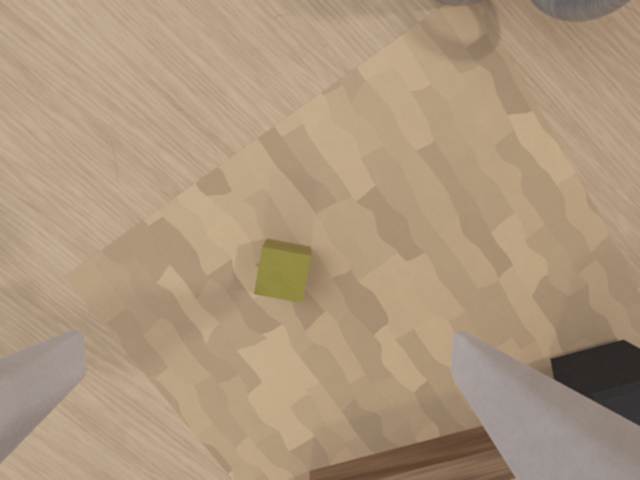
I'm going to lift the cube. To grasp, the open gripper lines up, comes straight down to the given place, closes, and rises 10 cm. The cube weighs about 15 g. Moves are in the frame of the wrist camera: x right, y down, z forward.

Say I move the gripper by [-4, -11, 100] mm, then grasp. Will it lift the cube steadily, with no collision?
No.

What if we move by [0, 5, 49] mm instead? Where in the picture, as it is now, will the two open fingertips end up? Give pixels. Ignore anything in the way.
[154, 333] and [413, 333]

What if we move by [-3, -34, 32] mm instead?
[127, 230] and [415, 232]
